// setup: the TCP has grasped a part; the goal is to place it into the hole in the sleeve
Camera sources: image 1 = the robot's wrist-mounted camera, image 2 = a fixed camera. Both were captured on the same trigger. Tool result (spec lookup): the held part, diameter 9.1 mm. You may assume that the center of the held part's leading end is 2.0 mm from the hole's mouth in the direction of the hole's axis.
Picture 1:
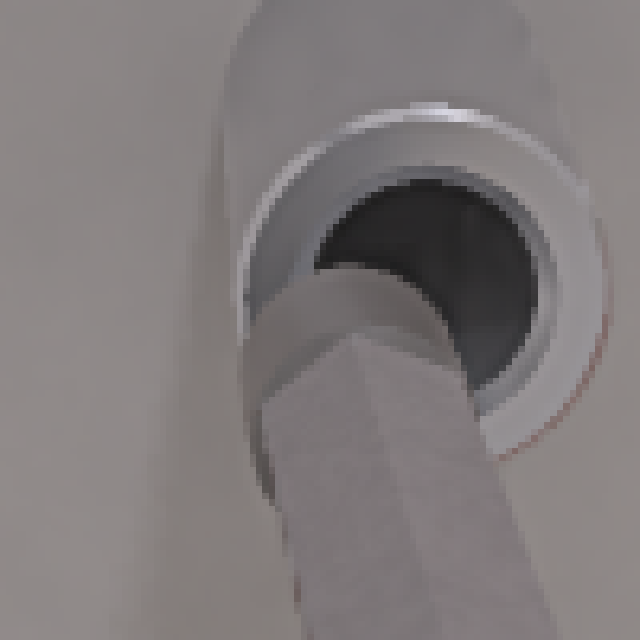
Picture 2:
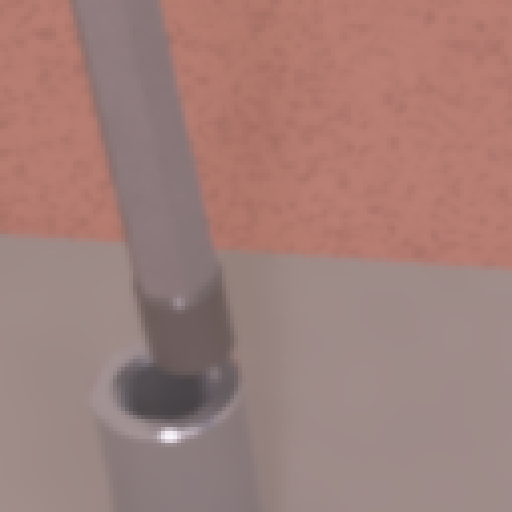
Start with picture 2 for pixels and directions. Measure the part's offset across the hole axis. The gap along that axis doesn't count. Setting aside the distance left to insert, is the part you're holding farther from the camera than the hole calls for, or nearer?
Farther
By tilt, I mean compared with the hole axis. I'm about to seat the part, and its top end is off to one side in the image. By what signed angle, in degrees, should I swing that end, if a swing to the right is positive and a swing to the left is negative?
2°
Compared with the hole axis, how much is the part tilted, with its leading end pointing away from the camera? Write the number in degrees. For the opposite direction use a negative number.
2
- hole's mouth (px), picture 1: [424, 299]
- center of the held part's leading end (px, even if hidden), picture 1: [345, 369]
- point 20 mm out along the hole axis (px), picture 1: [457, 453]
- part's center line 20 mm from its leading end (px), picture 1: [386, 509]
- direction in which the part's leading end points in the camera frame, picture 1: [-0.08, -0.45, 0.89]
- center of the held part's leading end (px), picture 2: [193, 350]
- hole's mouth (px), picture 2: [166, 384]
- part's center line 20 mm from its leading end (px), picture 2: [161, 210]
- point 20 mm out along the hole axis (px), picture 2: [139, 239]
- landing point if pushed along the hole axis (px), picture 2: [195, 364]
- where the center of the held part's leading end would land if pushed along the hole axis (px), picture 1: [343, 355]
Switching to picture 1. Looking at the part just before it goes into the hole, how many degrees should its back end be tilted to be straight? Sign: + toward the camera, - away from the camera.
-2°
